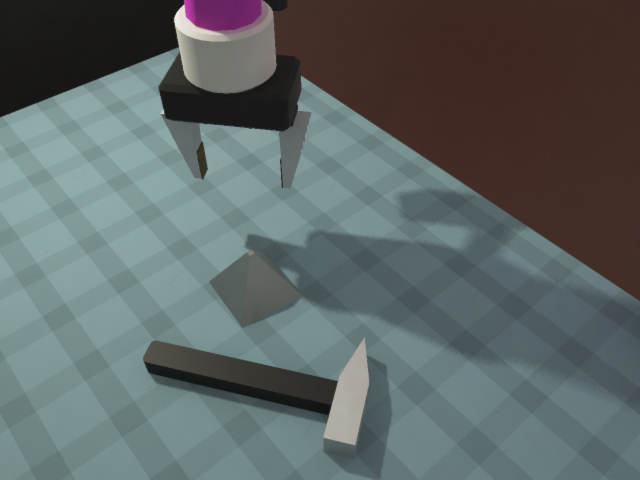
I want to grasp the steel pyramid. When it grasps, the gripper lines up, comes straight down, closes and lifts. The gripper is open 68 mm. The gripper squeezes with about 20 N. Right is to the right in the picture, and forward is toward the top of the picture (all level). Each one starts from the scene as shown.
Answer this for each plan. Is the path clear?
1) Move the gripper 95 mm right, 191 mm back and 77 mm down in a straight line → No
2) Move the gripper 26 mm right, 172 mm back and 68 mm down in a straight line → No
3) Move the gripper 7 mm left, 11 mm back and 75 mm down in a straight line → No
